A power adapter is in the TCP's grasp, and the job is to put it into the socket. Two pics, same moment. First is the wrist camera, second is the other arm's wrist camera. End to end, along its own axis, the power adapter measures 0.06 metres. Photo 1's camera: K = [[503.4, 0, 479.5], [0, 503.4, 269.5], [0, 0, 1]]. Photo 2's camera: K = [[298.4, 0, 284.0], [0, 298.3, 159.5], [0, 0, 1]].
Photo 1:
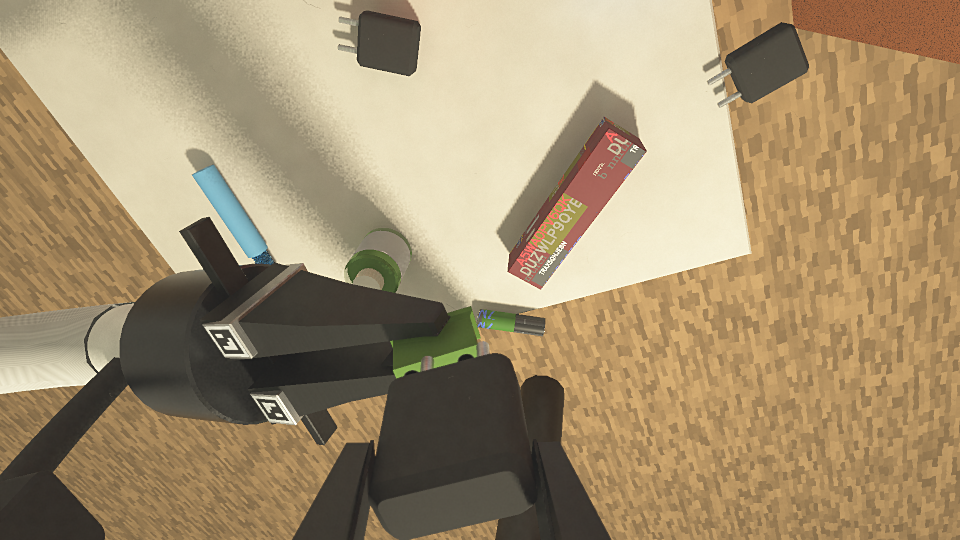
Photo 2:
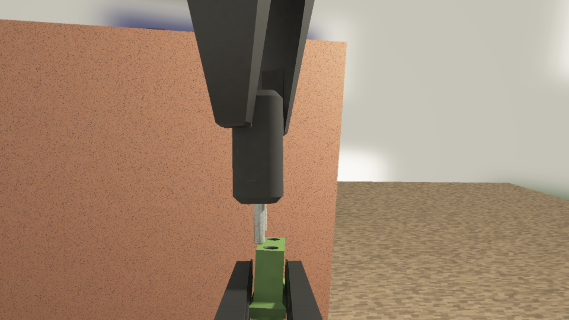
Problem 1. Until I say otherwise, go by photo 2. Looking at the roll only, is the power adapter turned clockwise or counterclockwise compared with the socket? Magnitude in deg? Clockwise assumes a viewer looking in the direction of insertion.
counterclockwise, 1.8 degrees
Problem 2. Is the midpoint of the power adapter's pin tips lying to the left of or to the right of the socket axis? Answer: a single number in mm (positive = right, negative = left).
-4.9
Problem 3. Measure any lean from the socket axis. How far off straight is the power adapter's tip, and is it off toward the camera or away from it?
5.8°, away from the camera
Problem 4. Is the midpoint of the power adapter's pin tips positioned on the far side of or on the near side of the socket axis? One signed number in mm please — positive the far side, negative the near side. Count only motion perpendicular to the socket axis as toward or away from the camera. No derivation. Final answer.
7.3
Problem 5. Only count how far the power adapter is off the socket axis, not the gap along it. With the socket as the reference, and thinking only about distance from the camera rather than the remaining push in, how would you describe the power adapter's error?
Further from the camera than the target
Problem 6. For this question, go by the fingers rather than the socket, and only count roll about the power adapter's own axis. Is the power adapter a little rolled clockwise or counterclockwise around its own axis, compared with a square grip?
counterclockwise
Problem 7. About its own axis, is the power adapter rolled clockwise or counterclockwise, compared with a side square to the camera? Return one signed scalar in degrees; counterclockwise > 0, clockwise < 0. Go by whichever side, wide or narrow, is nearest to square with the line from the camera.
-3.6
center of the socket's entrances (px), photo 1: (439,369)
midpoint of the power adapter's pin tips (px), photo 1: (455,353)
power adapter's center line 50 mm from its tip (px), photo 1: (453,473)
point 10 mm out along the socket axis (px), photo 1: (441,388)
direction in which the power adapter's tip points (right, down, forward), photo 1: [-0.04, -0.43, 0.90]
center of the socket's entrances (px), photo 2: (272,243)
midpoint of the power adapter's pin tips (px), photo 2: (260,236)
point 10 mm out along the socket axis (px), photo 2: (273,218)
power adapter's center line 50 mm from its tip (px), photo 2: (259,120)
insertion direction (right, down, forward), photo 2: [-0.04, 0.99, -0.10]
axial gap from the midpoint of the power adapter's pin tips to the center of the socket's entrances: 1.3 mm
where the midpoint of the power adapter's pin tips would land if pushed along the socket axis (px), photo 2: (260,239)
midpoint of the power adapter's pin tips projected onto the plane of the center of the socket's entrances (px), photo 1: (454,350)
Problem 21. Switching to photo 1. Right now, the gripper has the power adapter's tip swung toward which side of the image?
Right
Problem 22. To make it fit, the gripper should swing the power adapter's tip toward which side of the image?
Left
